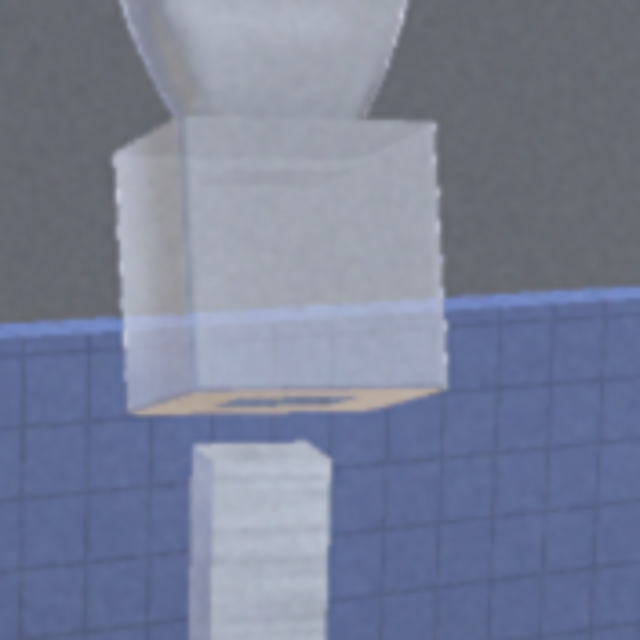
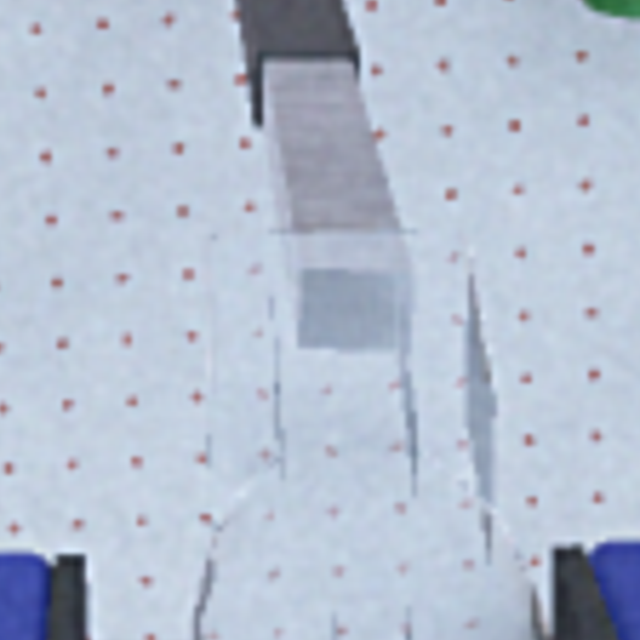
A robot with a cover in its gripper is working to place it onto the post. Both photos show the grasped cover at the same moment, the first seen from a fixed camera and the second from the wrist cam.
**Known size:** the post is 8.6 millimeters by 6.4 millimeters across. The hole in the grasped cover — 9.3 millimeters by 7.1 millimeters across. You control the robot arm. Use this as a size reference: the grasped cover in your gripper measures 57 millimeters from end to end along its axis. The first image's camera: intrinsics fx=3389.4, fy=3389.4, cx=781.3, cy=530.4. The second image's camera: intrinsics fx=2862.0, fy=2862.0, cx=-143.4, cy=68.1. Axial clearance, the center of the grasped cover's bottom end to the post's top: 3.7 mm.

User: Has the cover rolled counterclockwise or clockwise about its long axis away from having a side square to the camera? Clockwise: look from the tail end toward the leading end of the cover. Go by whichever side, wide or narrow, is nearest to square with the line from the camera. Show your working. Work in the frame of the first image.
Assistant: Across its leading end, its midline runs from (157, 403) to (411, 399)
Square to the camera, that would run from (151, 408) to (419, 395)
So it's rolled about 19° counterclockwise
So: counterclockwise
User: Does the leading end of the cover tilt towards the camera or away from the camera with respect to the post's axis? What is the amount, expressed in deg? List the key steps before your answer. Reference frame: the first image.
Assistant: If it were straight, the cover would be seen about 80° from end-on
It's seen about 95° from end-on
Its tail end leans 95 - 80 = 15° away from the camera, so its leading end points towards the camera
So: 15° towards
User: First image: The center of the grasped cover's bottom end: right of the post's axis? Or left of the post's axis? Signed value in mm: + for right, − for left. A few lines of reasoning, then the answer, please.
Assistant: Leading end at (286, 401), post at (261, 452)
Gap along the axis ≈ 3.7 mm
Pushed straight on, it lands at (285, 451)
Its miss has a component of 24.0 px right
Scale that way ≈ 13.87 px/mm
Offset = 24.0 / 13.87 = 1.7 mm
So: 1.7
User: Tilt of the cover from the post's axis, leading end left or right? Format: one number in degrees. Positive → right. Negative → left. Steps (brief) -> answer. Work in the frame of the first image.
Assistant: Leading end at (286, 401)
20 mm back along its center line: (272, 129)
If it were straight, that would be at (293, 126)
The difference has a component of 21.4 px left
At about 13.99 px/mm, that's 21.4 / 13.99 = 1.5 mm
Its tail end leans asin(1.5 / 20) = 4° that way, so its leading end points right
So: 4
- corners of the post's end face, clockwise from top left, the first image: (192, 444), (306, 442), (330, 459), (214, 461)
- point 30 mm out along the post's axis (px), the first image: (271, 37)
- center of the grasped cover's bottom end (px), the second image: (335, 325)
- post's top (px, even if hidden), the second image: (355, 310)
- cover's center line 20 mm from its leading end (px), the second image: (352, 491)
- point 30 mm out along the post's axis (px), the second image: (388, 457)
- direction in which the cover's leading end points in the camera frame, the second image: [0.09, -0.49, 0.86]
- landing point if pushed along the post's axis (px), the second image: (332, 309)
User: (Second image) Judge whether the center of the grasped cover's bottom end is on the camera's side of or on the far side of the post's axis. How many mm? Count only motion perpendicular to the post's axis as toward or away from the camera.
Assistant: 0.5 mm to the camera's side
